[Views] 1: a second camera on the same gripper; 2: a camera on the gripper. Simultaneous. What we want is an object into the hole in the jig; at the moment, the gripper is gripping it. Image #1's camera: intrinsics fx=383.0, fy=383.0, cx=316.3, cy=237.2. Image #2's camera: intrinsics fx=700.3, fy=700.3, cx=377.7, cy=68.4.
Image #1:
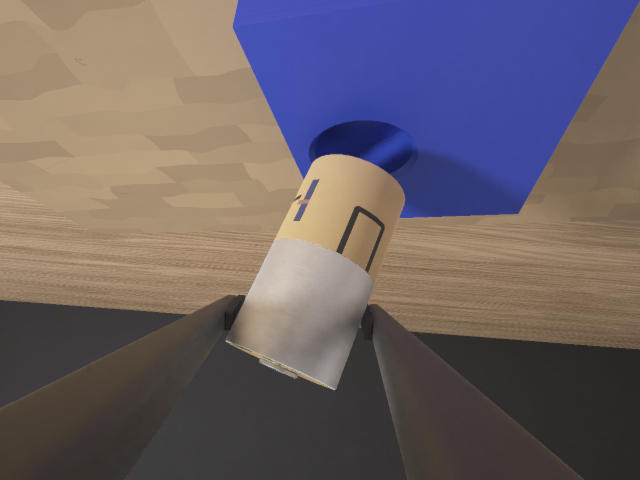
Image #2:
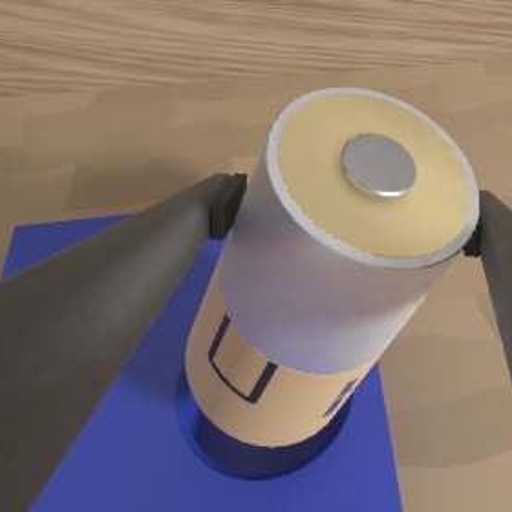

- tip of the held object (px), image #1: (356, 186)
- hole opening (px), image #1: (362, 156)
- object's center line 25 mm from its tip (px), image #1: (328, 252)
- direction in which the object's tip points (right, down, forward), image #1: [0.38, -0.86, 0.35]
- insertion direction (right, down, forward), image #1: [0.07, -0.92, 0.39]
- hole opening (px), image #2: (265, 383)
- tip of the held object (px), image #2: (269, 358)
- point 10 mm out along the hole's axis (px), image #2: (262, 360)
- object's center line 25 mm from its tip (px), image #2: (306, 294)
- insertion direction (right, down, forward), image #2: [-0.03, 0.76, 0.65]
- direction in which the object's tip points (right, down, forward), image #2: [-0.35, 0.71, 0.61]
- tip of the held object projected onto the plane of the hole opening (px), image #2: (273, 387)
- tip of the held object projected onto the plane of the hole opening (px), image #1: (357, 155)
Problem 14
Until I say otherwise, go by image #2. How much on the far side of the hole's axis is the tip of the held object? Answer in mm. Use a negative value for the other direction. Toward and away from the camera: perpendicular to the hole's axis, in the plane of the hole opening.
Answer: -1.1
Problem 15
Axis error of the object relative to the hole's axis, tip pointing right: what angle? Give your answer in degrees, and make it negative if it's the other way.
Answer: -18.0
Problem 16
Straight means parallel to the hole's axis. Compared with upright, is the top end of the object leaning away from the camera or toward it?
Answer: toward
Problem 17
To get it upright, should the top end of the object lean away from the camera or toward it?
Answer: away
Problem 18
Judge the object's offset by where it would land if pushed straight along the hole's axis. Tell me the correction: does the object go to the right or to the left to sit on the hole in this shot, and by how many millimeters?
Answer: To the left, 1.5 millimeters
